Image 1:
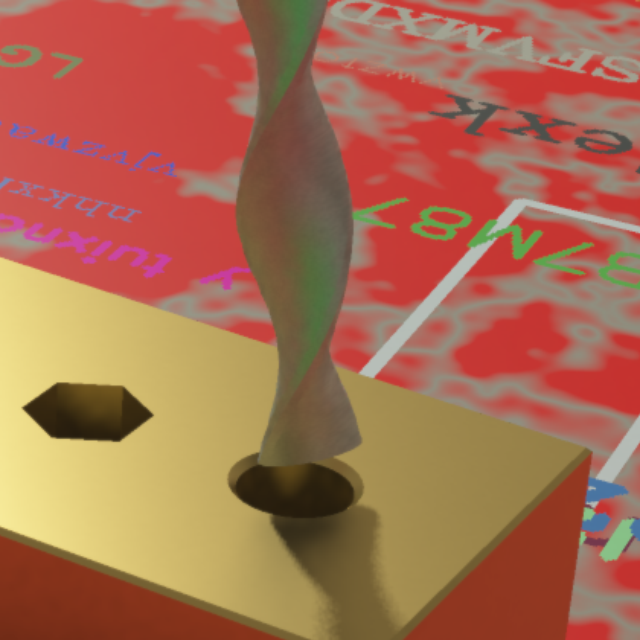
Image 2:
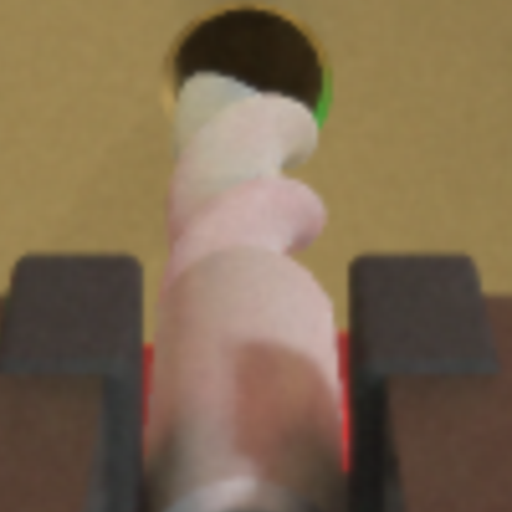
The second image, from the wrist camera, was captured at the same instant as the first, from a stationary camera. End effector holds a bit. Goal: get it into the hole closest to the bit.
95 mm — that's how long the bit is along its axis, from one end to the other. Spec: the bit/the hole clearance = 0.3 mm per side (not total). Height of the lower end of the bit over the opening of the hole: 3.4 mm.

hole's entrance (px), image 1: (295, 482)
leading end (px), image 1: (310, 451)
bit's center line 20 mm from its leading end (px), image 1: (294, 212)
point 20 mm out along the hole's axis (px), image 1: (314, 257)
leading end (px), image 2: (245, 121)
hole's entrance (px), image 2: (246, 84)
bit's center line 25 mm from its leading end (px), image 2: (245, 211)
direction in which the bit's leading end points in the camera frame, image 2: [0.00, 0.00, 1.00]
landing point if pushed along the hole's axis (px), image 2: (245, 102)
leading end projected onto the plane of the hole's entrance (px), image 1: (307, 488)

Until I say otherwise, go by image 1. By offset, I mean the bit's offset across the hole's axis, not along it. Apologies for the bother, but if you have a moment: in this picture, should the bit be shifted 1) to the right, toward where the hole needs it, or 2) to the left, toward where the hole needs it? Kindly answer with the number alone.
2

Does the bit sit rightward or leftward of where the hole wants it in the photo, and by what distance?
Rightward, 0.9 mm

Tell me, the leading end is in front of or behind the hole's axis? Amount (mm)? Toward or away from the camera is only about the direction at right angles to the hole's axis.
0.7 mm in front

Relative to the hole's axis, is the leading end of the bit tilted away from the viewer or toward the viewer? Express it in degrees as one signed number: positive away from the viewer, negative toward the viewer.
-5

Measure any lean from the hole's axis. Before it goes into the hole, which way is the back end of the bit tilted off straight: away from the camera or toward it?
The back end is tilted 5° away from the camera.

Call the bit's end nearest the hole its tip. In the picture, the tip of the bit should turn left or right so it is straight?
left

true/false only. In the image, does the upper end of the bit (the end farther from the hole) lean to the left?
true

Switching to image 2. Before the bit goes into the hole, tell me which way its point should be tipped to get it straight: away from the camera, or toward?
Toward

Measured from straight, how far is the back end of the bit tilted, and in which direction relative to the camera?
10°, toward the camera
